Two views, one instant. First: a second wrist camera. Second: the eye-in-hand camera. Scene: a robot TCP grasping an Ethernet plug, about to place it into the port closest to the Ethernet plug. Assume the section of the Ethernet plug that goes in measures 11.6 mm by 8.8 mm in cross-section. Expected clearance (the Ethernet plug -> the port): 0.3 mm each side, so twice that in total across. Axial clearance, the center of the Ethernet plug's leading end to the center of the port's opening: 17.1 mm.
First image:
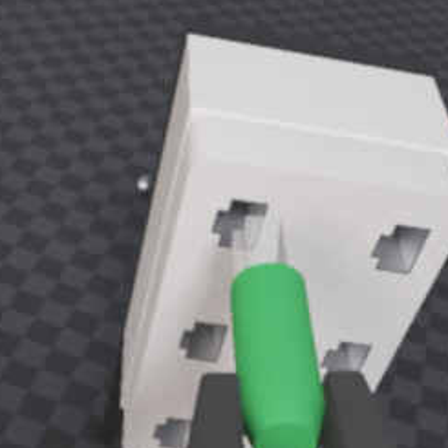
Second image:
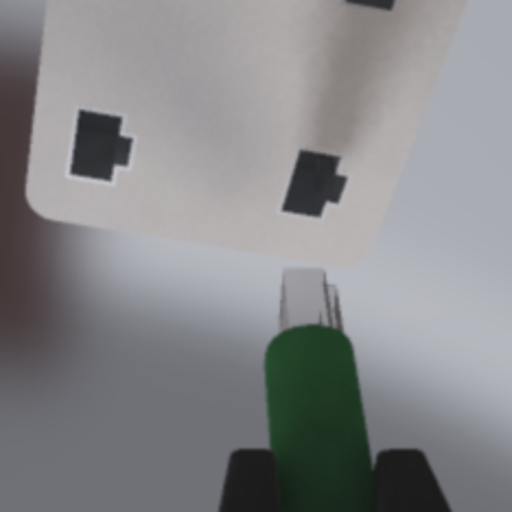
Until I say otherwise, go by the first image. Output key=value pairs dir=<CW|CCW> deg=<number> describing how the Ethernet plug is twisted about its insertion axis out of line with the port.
dir=CCW deg=12

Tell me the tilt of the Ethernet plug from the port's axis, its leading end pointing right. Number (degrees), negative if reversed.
0

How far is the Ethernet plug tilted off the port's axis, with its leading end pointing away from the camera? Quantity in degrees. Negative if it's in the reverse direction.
1

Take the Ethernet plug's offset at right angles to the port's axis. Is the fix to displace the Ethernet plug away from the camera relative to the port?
Yes

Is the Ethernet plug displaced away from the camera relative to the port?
No
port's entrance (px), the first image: (242, 225)
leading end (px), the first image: (261, 239)
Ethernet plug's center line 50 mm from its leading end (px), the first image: (285, 442)
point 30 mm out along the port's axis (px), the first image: (251, 324)
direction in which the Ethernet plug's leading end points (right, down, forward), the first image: [0.00, -0.71, 0.70]
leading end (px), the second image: (301, 296)
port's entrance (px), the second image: (310, 184)
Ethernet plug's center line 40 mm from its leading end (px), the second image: (322, 481)
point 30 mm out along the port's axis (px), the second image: (328, 294)
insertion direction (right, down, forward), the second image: [-0.01, -0.70, 0.71]
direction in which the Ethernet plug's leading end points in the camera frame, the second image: [0.00, -0.71, 0.70]
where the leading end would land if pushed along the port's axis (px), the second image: (293, 235)
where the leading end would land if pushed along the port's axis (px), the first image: (255, 186)

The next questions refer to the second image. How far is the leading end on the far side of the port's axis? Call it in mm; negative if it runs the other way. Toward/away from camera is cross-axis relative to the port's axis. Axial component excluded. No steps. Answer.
10
